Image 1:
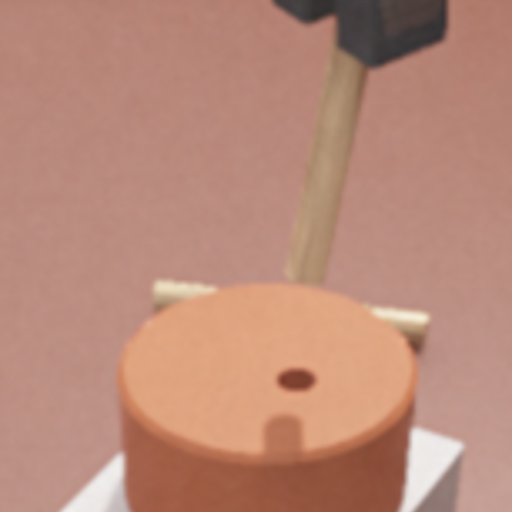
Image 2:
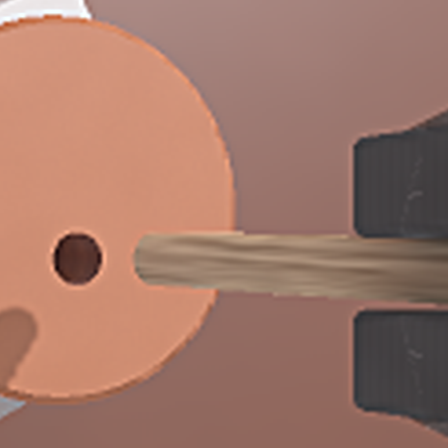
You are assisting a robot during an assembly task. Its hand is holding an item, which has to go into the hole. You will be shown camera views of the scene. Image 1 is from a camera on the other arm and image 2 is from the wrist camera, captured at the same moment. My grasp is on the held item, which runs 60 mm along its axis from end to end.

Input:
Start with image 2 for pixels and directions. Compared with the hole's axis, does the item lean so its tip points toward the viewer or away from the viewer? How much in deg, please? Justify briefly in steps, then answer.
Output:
If it were straight, the item would be seen about 28° from end-on
It's seen about 38° from end-on
Its tail end leans 38 - 28 = 10° away from the viewer, so its tip points toward the viewer
So: 10° toward

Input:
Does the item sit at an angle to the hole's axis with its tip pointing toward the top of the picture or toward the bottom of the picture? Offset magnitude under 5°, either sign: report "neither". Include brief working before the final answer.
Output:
Tip at (154, 259)
30 mm back along its center line: (354, 267)
If it were straight, that would be at (310, 259)
The difference has a component of 8.3 px toward the bottom of the picture
At about 10.66 px/mm, that's 8.3 / 10.66 = 0.8 mm
Its tail end leans asin(0.8 / 30) = 2° that way, so its tip points toward the top of the picture
So: neither
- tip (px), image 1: (305, 276)
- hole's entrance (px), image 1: (296, 379)
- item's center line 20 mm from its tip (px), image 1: (331, 146)
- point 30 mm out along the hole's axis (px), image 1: (303, 203)
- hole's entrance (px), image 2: (77, 259)
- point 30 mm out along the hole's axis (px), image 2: (202, 259)
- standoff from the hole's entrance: 18.0 mm
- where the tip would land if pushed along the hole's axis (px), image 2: (84, 258)
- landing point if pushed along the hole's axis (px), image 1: (301, 378)

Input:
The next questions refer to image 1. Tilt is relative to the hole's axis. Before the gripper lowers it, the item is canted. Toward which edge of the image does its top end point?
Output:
Right

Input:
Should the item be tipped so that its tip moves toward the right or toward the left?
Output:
Its tip should move toward the right.
